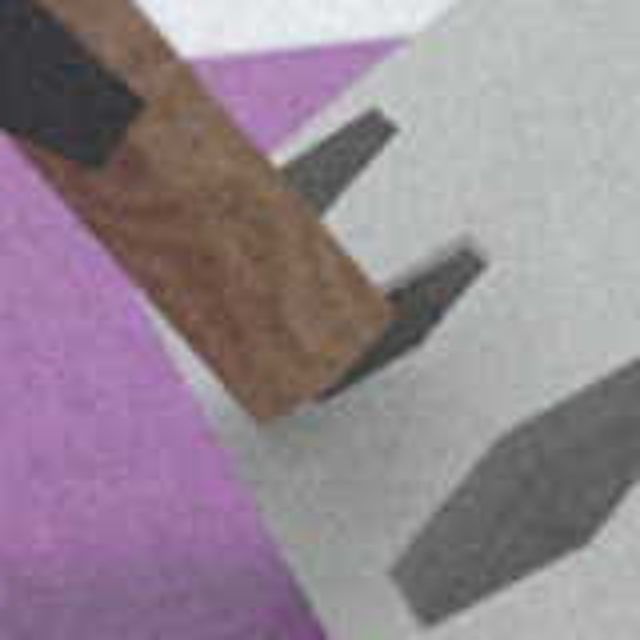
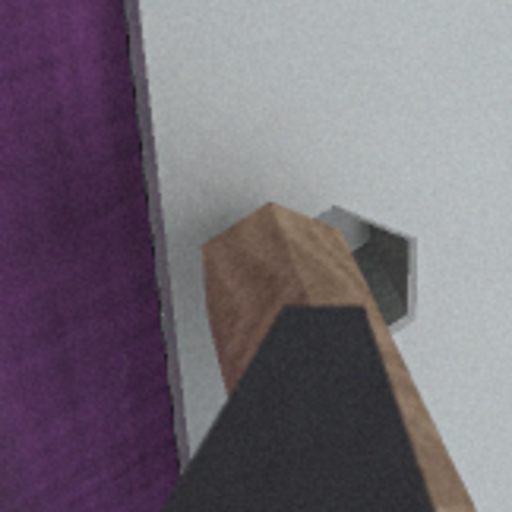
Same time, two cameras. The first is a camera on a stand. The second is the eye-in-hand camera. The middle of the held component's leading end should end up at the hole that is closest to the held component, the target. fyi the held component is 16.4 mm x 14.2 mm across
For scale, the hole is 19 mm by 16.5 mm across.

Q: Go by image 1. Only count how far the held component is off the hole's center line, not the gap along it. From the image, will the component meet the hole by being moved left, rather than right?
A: No
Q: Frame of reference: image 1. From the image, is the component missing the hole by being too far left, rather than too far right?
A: Yes
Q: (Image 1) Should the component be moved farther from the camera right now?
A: No
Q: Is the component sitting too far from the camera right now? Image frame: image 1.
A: Yes
